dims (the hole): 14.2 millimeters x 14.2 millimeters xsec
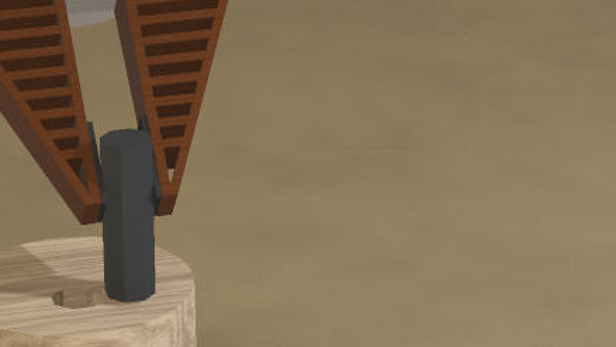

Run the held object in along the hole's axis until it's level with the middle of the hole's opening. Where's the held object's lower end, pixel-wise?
x=130, y=296

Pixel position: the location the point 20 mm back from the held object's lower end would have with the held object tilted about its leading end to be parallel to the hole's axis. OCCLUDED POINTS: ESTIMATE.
x=127, y=223

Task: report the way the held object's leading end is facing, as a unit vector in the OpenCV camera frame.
[0.07, 0.89, 0.46]

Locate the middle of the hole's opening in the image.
x=78, y=297

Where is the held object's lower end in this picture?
x=130, y=291

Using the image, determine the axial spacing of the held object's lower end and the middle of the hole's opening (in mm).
1.6
